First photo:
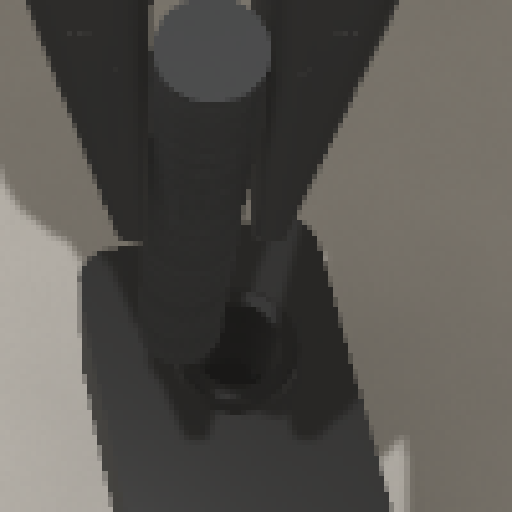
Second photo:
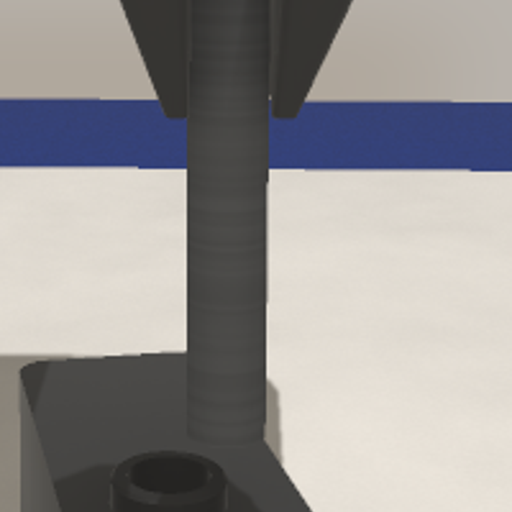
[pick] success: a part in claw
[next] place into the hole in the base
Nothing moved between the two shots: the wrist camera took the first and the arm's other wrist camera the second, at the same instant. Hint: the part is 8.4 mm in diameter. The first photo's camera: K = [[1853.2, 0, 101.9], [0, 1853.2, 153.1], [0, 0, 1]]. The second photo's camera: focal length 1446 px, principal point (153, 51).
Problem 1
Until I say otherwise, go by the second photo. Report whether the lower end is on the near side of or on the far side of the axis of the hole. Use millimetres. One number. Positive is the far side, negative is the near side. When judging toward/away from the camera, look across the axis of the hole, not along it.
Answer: -0.1
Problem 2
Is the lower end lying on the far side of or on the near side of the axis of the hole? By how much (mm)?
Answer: Near side, 0.1 mm
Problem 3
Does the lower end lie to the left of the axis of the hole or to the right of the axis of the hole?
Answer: Right
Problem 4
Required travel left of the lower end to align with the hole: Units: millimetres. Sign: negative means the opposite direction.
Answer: 6.0
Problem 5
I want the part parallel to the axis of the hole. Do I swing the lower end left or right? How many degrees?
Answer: 0°
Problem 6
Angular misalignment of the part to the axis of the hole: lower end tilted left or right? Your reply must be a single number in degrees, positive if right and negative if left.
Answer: 0
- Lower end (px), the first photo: (179, 325)
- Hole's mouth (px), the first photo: (236, 344)
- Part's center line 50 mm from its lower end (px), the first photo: (204, 110)
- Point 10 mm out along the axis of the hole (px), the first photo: (243, 310)
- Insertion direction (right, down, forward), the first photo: [0.01, 0.43, 0.90]
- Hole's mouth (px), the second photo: (168, 474)
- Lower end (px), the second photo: (225, 432)
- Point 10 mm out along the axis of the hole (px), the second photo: (169, 385)
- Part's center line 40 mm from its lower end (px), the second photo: (228, 59)
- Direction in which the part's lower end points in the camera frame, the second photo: [0.00, 0.99, 0.13]
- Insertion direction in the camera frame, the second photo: [-0.01, 0.99, 0.15]
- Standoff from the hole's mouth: 4.9 mm
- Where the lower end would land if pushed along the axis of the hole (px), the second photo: (225, 476)
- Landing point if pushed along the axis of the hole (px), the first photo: (177, 341)
